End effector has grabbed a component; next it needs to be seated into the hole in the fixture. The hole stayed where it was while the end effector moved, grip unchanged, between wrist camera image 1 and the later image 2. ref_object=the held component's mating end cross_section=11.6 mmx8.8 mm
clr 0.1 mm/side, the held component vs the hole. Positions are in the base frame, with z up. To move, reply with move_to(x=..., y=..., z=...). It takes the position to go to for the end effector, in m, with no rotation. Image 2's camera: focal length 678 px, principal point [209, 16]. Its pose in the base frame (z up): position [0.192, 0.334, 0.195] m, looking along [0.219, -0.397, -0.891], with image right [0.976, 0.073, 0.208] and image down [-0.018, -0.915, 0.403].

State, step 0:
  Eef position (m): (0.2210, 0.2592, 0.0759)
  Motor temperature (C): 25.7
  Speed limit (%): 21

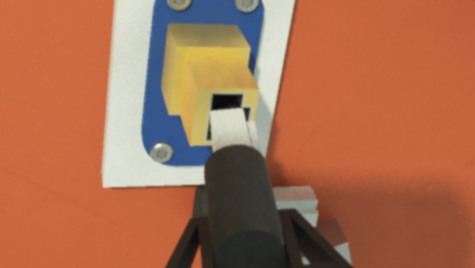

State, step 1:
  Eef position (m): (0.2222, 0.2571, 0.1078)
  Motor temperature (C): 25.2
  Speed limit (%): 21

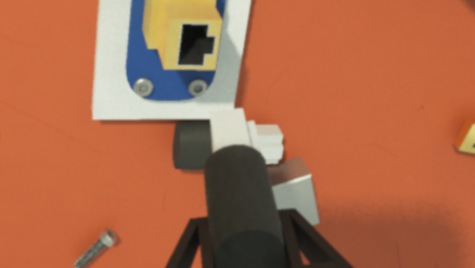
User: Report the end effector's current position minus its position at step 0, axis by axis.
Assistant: (0.0012, -0.0021, 0.0319)

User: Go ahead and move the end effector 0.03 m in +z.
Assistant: move_to(x=0.2222, y=0.2571, z=0.1378)
